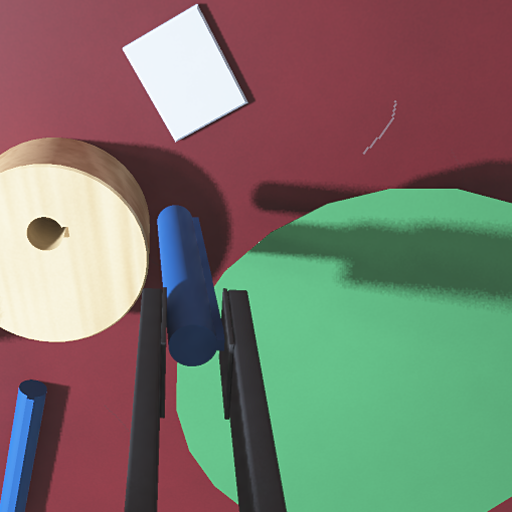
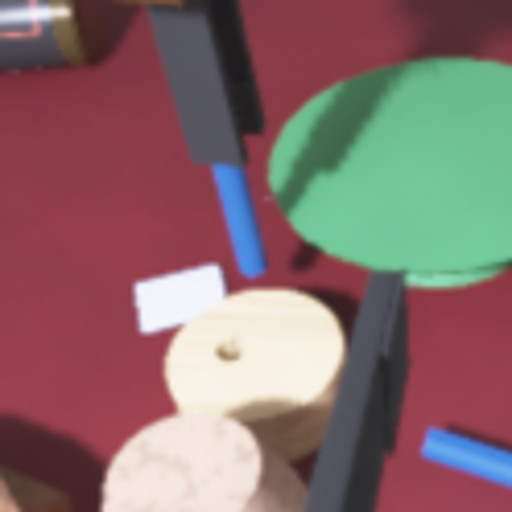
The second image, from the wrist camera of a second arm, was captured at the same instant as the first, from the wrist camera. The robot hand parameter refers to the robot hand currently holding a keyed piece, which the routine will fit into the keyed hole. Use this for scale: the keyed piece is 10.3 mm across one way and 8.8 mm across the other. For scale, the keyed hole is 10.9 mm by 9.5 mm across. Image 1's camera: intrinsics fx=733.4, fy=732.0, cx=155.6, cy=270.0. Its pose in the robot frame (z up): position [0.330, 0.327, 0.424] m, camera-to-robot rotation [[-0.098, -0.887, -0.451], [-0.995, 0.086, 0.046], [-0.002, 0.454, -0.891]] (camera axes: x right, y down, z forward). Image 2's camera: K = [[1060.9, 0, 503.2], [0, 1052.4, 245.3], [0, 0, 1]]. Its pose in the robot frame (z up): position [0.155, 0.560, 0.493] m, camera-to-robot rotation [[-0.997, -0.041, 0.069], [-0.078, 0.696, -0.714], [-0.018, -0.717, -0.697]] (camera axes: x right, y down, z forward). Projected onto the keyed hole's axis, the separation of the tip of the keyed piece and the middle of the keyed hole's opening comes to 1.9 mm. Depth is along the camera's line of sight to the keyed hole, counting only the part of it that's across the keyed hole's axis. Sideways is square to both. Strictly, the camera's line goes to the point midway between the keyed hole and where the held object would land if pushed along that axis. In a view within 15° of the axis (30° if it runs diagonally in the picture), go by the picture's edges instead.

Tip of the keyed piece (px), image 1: [175, 221]
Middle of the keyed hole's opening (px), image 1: [45, 233]
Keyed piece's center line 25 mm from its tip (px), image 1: [181, 264]
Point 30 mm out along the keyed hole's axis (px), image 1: [26, 289]
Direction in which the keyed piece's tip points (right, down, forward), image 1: [-0.03, -0.44, 0.90]
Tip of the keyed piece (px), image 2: [254, 266]
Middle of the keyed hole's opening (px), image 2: [231, 350]
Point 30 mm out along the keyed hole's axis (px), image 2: [209, 280]
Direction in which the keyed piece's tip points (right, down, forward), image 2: [0.03, 0.74, 0.67]
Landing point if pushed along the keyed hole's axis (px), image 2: [255, 270]
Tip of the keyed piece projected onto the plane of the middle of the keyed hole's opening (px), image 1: [174, 218]
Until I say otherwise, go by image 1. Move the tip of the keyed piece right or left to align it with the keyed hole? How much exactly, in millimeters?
32.0 mm left
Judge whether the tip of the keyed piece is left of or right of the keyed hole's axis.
Right
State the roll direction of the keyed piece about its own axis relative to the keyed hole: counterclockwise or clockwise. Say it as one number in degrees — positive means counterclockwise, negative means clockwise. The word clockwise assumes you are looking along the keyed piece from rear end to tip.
-6
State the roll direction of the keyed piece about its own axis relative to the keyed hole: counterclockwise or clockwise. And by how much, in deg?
6° clockwise
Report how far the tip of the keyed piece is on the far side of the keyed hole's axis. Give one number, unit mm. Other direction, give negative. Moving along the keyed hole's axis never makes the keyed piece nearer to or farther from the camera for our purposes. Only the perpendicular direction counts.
-9.6
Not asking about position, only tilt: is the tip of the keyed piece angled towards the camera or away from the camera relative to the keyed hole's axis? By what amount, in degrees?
1° away
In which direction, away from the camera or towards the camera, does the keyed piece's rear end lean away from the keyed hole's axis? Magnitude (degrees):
1° towards
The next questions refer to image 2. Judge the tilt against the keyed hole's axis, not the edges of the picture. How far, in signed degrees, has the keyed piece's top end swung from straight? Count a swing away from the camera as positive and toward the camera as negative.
+2°
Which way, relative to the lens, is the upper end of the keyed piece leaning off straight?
Away from the lens
